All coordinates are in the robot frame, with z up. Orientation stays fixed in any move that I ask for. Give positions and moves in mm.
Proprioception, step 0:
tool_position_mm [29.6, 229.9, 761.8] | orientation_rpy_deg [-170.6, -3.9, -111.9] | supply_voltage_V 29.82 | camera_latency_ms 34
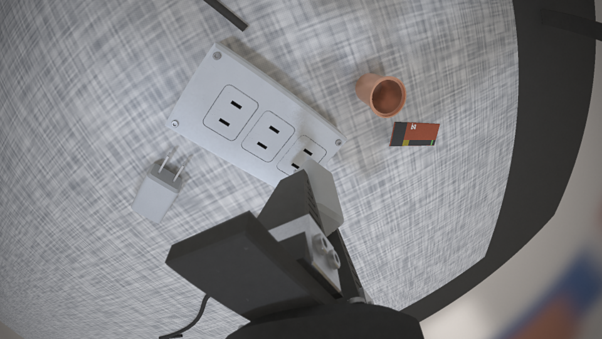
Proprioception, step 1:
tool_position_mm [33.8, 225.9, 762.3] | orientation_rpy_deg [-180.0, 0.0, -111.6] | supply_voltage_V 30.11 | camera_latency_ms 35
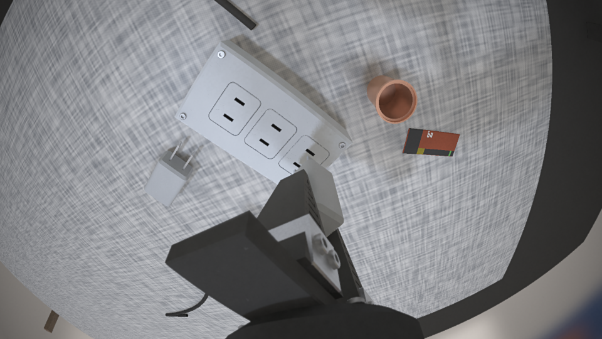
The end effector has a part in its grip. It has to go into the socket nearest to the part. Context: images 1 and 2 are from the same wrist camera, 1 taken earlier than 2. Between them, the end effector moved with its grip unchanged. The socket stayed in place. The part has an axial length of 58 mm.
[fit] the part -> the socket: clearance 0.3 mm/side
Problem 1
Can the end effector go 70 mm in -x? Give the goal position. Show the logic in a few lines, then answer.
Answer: Now at [33.8, 225.9, 762.3]
Move by [-70.0, 0.0, 0.0]
x: 33.8 - 70.0 = -36.2
y: 225.9 + 0.0 = 225.9
z: 762.3 + 0.0 = 762.3
Final answer: [-36.2, 225.9, 762.3]
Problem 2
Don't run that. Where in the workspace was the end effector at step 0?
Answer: [29.6, 229.9, 761.8]
